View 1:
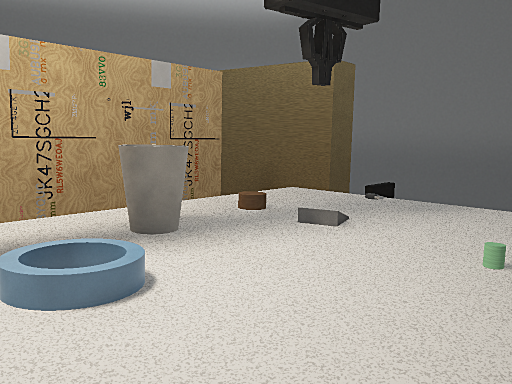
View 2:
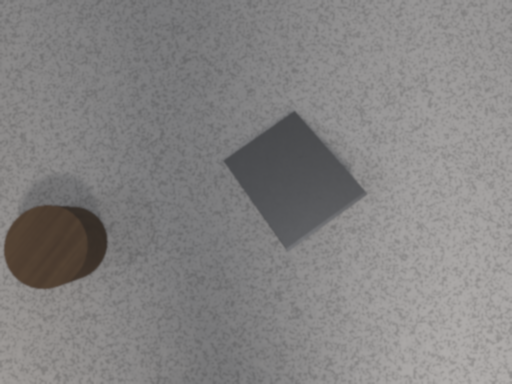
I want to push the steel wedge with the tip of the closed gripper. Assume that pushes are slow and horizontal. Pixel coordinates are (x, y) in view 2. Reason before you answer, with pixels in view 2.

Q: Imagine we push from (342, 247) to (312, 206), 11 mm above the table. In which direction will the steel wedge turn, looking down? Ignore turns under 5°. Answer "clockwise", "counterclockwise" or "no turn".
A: Center of mass: (298, 188)
The line of the push goes through the center of mass.
That leaves almost no lever to turn it.
Answer: no turn
